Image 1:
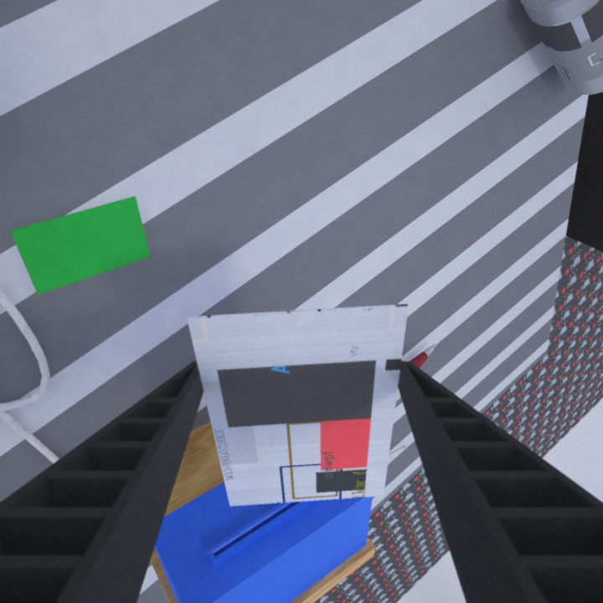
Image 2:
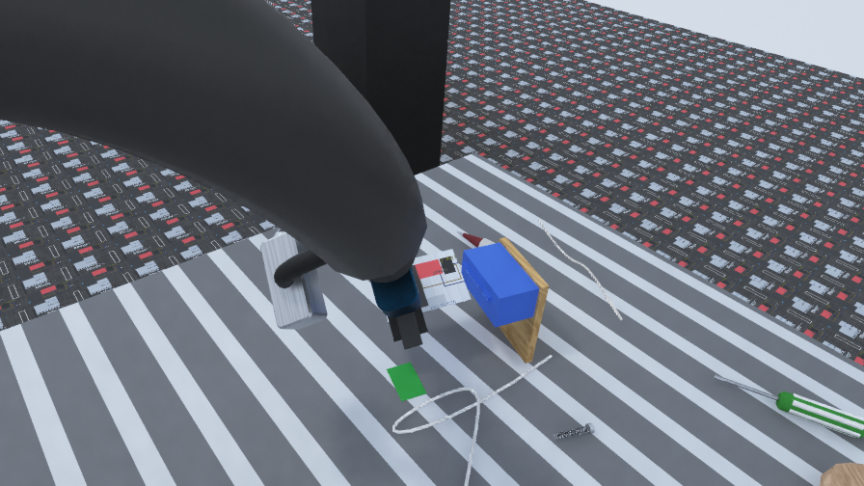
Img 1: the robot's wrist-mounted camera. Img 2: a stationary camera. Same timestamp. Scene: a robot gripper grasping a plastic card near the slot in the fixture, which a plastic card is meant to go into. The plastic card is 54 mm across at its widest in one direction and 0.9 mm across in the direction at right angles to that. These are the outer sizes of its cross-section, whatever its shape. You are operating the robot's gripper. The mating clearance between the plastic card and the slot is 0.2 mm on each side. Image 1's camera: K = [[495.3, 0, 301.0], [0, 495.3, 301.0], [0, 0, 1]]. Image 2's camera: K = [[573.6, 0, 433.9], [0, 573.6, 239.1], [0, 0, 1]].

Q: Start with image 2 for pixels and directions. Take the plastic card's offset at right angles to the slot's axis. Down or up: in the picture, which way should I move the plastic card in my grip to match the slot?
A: down
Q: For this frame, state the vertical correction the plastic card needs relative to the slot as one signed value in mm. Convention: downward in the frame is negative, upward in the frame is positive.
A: -10.3 mm
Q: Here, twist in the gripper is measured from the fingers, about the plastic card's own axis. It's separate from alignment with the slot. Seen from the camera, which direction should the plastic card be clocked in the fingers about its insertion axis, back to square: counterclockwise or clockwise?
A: clockwise
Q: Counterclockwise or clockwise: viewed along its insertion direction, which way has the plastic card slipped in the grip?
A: It has slipped counterclockwise in the grip.
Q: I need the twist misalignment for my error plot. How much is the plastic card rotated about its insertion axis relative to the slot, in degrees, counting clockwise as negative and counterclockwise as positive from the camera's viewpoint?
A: -31.7°
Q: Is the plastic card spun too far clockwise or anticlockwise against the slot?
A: clockwise
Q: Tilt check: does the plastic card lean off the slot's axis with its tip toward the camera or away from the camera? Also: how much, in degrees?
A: away, 1.0 degrees
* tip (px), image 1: (307, 500)
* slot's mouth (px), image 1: (280, 511)
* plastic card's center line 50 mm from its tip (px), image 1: (302, 407)
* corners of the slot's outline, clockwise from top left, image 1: (215, 550), (334, 474), (336, 476), (217, 553)
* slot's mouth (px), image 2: (474, 281)
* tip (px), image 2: (461, 273)
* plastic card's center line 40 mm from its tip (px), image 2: (424, 283)
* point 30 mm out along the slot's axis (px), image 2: (447, 288)
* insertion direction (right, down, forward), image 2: [0.92, -0.19, 0.35]
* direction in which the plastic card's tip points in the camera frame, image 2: [0.91, -0.21, 0.37]
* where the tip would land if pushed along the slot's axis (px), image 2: (472, 271)
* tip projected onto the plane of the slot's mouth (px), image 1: (307, 517)
